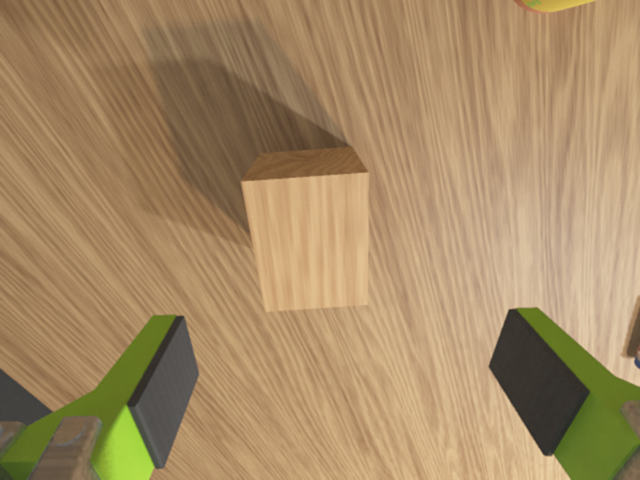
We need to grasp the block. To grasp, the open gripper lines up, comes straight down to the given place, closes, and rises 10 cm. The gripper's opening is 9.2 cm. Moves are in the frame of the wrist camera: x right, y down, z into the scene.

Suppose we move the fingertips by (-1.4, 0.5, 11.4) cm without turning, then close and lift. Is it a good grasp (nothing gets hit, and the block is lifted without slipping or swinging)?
No

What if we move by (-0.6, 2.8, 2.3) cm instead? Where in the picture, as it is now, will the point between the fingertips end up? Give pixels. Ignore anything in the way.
(325, 395)
